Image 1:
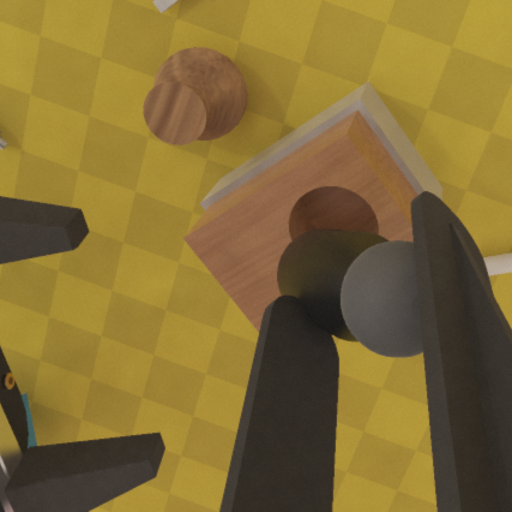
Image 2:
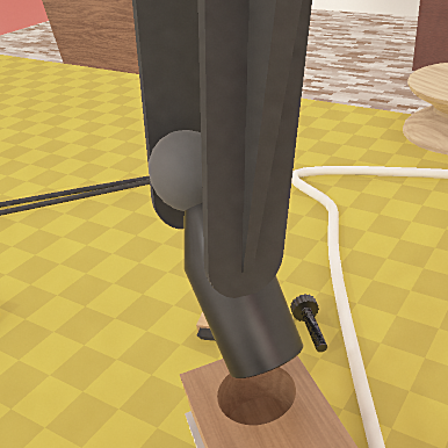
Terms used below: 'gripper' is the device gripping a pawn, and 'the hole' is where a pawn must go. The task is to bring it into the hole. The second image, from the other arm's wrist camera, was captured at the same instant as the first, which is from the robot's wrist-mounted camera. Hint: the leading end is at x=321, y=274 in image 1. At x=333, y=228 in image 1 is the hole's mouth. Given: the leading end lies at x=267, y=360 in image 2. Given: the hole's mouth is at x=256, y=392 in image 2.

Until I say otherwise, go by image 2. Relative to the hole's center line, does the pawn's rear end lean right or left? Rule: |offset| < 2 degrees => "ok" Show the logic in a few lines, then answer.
Leading end at x=267, y=360
50 mm back along its center line: x=203, y=207
If it were straight, that would be at x=250, y=222
The difference has a component of 45.9 px left
At about 3.76 px/mm, that's 45.9 / 3.76 = 12.2 mm
Its rear end leans asin(12.2 / 50) = 14° that way, so its leading end points right
Answer: Left
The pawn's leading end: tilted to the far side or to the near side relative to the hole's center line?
Near side
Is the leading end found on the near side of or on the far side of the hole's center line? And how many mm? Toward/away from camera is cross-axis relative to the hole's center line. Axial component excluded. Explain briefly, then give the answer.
Image 2: leading end at x=267, y=360, hole at x=256, y=392
Image 1: leading end at x=321, y=274, hole at x=333, y=228
Let g be the gap along the axis, d the offset away from image 2's camera, and s the offset to the right in image 2
s ≈ 4.9 mm
In image 2 it looks 9.2 mm out along the axis: 0.63 g + 0.78 d - 0.02 s = 9.2
In image 1 it looks 12.8 mm out along the axis: 0.46 g - 0.55 d + 0.7 s = 12.8
Solving: g = 17.6 mm, d = -2.3 mm
Answer: 2.3 mm to the near side
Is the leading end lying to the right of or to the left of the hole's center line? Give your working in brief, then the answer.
Leading end at x=267, y=360, hole at x=256, y=392
Gap along the axis ≈ 17.6 mm
Pushed straight in, it lands at x=271, y=395
Its miss has a component of 14.5 px right
Scale that way ≈ 2.94 px/mm
Offset = 14.5 / 2.94 = 4.9 mm
Answer: Right
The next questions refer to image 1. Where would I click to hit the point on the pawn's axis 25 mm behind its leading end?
x=346, y=282
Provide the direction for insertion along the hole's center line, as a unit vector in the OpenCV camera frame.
[0.12, -0.33, 0.94]
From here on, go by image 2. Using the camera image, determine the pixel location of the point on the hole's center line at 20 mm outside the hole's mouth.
x=250, y=352
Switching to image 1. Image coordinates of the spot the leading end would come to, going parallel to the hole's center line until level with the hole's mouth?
x=331, y=245
